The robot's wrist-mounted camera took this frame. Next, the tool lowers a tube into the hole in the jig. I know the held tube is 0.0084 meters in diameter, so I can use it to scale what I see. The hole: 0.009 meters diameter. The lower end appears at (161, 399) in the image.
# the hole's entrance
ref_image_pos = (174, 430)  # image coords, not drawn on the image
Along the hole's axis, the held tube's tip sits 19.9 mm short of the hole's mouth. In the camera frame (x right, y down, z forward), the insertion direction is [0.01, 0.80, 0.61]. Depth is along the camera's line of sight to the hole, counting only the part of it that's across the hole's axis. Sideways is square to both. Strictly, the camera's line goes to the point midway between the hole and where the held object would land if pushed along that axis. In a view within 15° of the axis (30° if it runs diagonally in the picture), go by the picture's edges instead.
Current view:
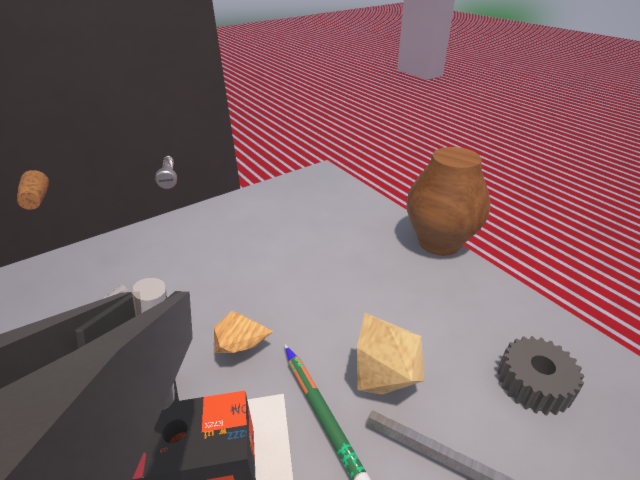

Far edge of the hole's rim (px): (170, 421)
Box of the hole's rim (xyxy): [162, 419, 187, 442]
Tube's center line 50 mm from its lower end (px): (150, 296)
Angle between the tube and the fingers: 63 degrees
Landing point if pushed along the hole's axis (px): (175, 430)
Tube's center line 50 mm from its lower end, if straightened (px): (115, 294)
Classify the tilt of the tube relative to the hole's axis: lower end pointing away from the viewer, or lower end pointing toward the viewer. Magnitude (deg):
Away, 6 degrees
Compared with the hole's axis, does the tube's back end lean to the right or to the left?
Right
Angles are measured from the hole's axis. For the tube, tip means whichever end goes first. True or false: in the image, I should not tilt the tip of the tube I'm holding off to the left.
True
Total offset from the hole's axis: 0 mm
